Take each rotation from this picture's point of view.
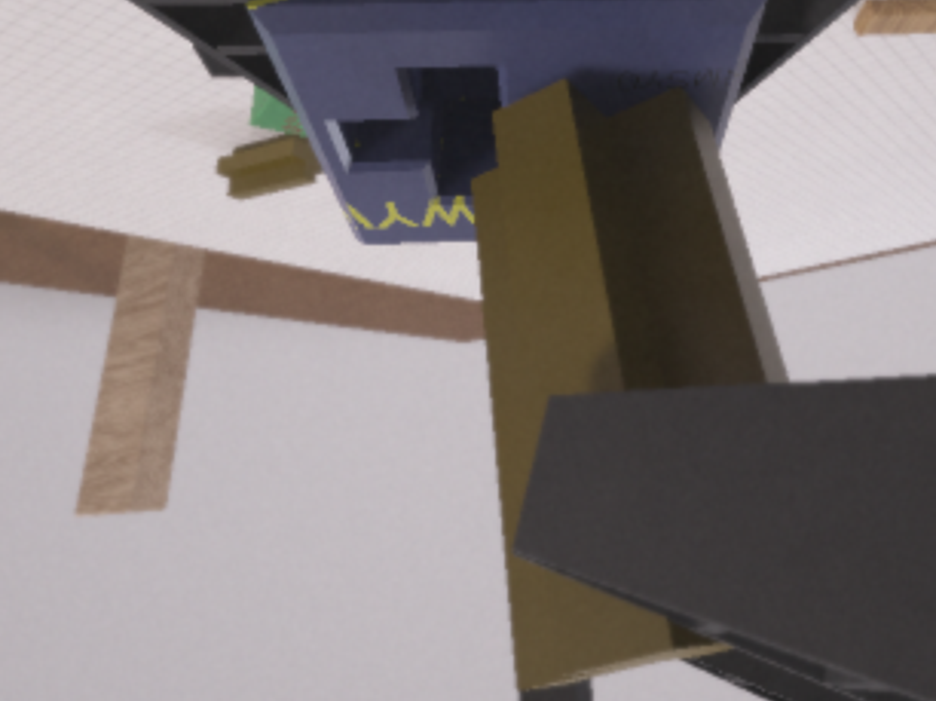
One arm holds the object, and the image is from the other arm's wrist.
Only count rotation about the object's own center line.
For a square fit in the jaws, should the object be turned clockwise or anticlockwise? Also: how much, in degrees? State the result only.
30° clockwise
